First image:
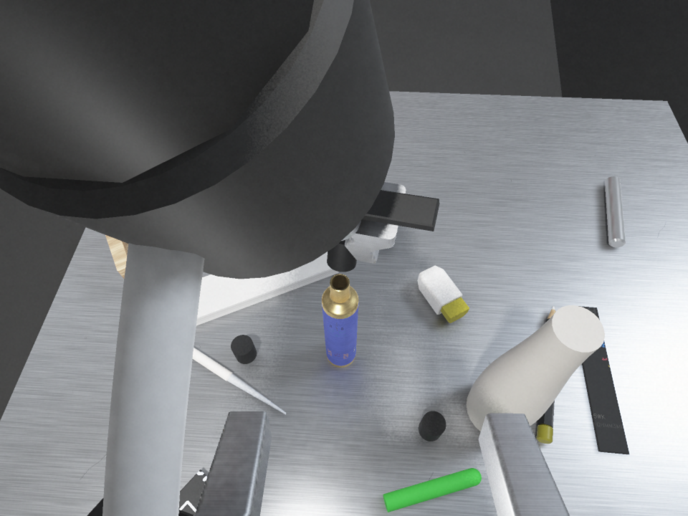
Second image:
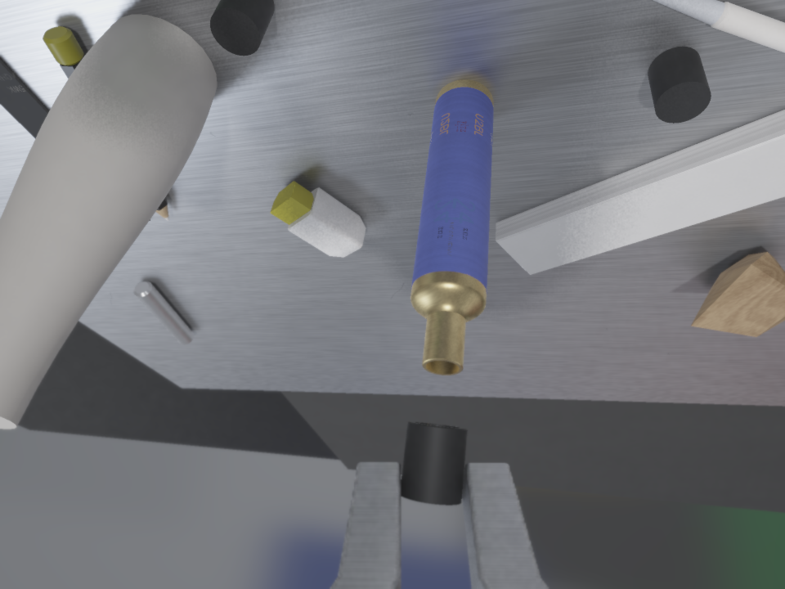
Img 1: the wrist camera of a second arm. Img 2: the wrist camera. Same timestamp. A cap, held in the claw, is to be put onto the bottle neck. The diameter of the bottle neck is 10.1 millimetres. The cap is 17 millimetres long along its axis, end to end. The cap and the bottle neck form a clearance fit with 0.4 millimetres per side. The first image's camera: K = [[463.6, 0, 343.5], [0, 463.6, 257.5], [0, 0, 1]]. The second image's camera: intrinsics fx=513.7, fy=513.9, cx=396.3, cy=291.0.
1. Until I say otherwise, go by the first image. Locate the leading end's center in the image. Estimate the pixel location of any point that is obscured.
(341, 262)
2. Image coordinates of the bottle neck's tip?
(339, 282)
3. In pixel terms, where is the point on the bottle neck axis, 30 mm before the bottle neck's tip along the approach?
(339, 249)
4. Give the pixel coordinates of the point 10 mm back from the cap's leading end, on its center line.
(343, 246)
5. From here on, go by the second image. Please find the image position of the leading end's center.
(437, 425)
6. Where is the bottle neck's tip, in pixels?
(442, 367)
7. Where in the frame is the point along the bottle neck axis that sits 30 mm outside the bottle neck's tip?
(431, 496)
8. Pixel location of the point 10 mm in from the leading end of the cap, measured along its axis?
(433, 468)
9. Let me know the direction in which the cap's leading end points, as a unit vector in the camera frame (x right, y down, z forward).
[0.12, -0.97, 0.21]
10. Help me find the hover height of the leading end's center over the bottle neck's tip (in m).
0.0133
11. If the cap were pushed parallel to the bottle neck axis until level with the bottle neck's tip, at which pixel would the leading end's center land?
(441, 373)
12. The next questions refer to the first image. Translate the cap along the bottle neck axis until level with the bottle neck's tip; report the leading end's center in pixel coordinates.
(341, 276)
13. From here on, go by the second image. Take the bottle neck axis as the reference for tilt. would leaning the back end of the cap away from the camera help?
no
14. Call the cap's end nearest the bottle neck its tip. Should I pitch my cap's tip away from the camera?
Yes.
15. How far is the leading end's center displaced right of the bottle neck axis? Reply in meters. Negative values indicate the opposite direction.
0.0000
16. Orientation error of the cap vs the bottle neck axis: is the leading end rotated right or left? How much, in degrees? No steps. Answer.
0.8° right
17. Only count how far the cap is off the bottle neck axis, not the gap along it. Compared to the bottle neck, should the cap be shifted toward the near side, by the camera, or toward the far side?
Toward the near side, 3.4 mm.
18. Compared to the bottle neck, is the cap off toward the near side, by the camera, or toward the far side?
Toward the far side, 3.4 mm.
